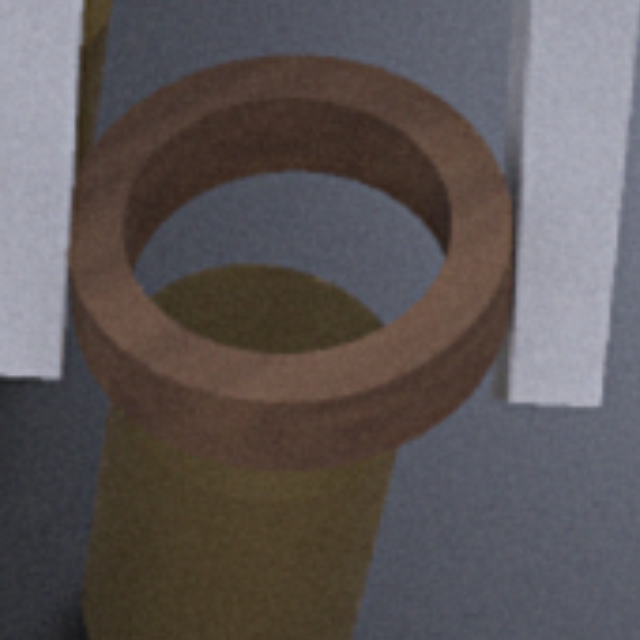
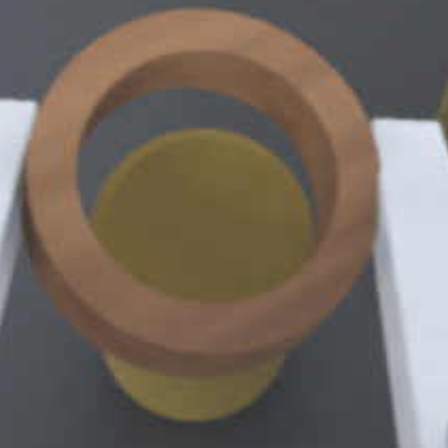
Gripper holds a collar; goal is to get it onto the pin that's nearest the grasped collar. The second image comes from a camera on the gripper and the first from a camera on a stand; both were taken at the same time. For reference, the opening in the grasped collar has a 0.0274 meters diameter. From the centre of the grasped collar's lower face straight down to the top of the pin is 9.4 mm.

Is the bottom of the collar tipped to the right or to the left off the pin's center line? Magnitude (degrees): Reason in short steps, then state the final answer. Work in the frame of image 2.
Bottom at x=193, y=203
10 mm back along its center line: x=209, y=171
If it were straight, that would be at x=195, y=169
The difference has a component of 14.2 px to the right
At about 9.71 px/mm, that's 14.2 / 9.71 = 1.5 mm
Its top leans asin(1.5 / 10) = 9° that way, so its bottom points to the left
So: 9 degrees left

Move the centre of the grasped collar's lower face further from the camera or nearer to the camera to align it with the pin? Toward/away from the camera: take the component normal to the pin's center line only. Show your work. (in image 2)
Image 2: bottom at x=193, y=203, pin at x=202, y=226
Image 1: bottom at x=289, y=295, pin at x=263, y=366
Let g be the gap along the axis, d the offset away from image 2's camera, and s the offset to the right in image 2
s ≈ -1.2 mm
In image 2 it looks 2.4 mm out along the axis: 0.33 g + 0.94 d + 0.01 s = 2.4
In image 1 it looks 6.4 mm out along the axis: 0.6 g - 0.79 d - 0.14 s = 6.4
Solving: g = 9.4 mm, d = -0.7 mm
So: Further

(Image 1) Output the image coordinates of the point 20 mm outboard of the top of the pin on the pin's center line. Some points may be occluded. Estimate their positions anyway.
x=291, y=225

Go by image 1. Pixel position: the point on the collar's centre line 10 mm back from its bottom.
x=286, y=223

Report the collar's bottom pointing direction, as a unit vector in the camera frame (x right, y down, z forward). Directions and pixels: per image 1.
[0.15, 0.61, 0.78]

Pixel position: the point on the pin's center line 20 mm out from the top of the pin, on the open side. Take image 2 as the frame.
x=206, y=161

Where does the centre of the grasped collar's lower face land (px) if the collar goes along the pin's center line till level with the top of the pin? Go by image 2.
x=191, y=232

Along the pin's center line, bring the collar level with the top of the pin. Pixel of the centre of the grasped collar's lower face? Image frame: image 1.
x=277, y=360
